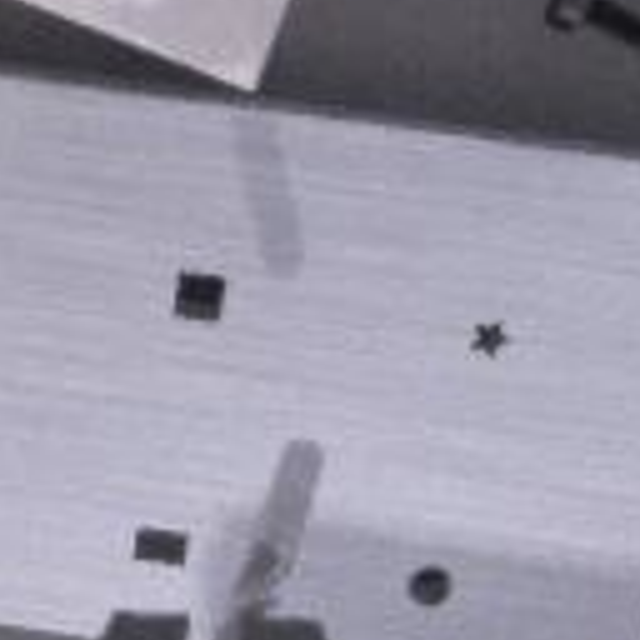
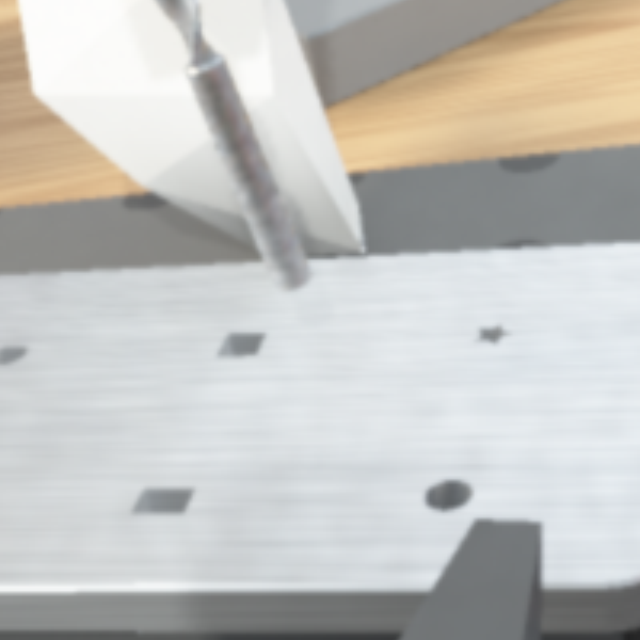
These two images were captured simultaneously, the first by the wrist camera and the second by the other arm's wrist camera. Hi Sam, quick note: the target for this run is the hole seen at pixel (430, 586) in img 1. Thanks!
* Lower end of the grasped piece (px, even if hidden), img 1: [303, 456]
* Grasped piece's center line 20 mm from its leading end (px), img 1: [273, 544]
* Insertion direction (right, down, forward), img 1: [0.11, -0.45, 0.88]
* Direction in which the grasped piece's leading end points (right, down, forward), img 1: [0.25, -0.43, 0.87]
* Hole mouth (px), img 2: [448, 495]
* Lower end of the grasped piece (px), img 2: [295, 284]
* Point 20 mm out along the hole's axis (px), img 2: [412, 315]
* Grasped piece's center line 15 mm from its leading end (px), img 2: [240, 150]
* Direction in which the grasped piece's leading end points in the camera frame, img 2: [0.28, 0.77, 0.57]
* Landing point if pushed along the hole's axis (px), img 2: [322, 390]
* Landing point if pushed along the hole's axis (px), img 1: [301, 405]
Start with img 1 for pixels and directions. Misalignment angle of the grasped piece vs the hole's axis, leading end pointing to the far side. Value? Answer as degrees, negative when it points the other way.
2
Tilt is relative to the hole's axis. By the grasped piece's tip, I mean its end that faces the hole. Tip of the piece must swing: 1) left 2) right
1
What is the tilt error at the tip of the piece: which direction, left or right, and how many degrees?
Right, 8°
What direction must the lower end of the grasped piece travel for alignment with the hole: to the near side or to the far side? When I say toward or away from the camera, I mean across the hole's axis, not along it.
Far side
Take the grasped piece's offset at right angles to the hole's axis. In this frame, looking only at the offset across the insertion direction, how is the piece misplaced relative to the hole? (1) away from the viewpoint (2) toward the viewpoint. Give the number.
2
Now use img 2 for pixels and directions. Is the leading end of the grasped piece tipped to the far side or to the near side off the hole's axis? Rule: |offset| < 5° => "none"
none
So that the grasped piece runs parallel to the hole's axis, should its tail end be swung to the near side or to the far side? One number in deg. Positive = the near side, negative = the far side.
3
